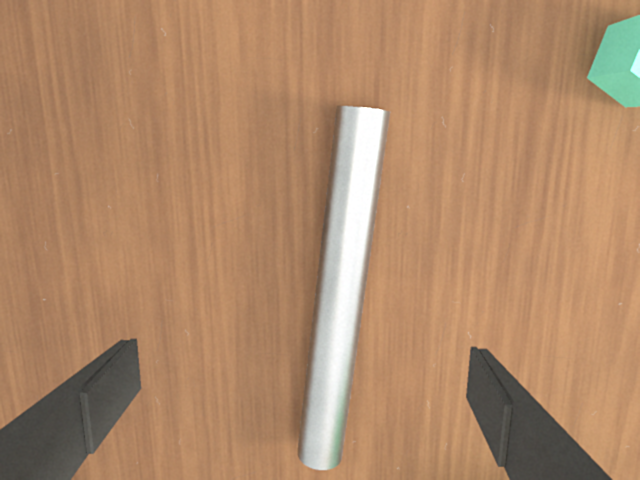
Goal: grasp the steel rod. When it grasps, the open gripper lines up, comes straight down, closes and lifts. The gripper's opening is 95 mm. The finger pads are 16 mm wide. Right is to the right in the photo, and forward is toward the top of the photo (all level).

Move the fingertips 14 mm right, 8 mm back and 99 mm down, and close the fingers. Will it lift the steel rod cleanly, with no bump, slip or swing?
No.

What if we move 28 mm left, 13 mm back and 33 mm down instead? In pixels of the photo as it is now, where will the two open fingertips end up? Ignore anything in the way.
(102, 350) and (362, 356)

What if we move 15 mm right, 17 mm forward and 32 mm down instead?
(215, 273) and (492, 278)

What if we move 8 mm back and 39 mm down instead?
(183, 332) and (438, 338)

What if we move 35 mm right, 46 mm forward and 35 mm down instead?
(270, 190) and (556, 194)

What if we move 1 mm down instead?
(140, 362) and (467, 370)

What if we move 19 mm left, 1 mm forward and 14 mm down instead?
(98, 337) and (395, 345)

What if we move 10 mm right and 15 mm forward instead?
(168, 315) and (507, 323)
